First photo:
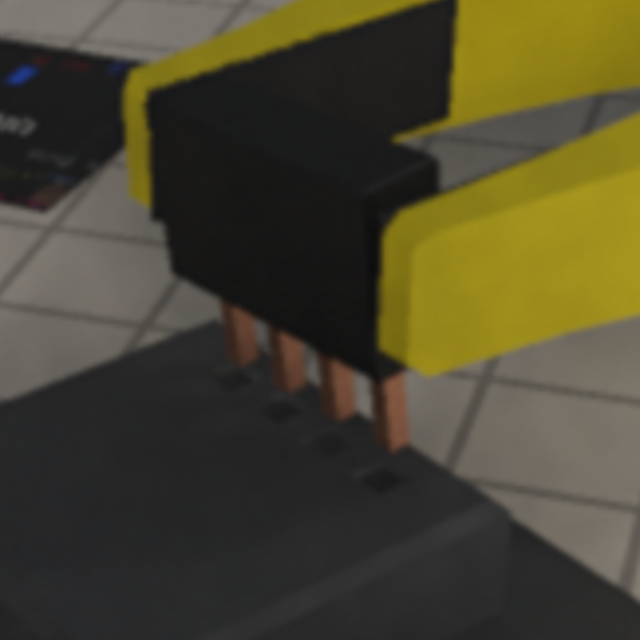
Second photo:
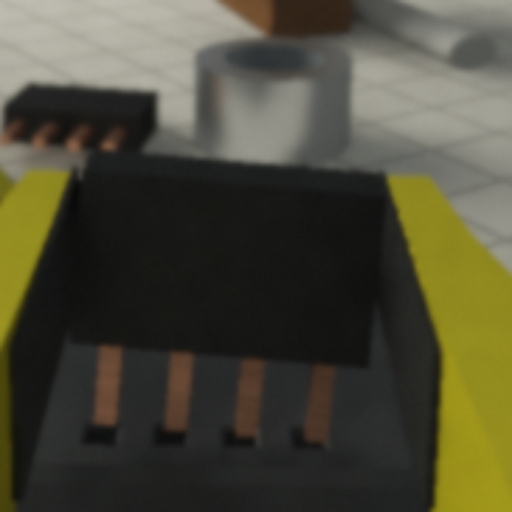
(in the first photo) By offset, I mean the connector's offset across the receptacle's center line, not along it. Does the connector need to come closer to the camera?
Yes.
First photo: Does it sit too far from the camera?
Yes.
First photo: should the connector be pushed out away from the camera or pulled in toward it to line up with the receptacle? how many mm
pulled in toward the camera, 2 mm
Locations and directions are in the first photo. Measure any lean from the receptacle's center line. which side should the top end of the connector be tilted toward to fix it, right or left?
right
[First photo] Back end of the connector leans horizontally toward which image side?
Left
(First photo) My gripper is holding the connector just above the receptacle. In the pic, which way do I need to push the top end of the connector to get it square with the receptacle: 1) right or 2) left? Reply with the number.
1
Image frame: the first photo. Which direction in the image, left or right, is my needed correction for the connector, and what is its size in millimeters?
Left, 1 mm
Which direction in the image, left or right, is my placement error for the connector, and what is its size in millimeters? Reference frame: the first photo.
Right, 1 mm
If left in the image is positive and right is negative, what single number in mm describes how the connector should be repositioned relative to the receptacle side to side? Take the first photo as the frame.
+1 mm
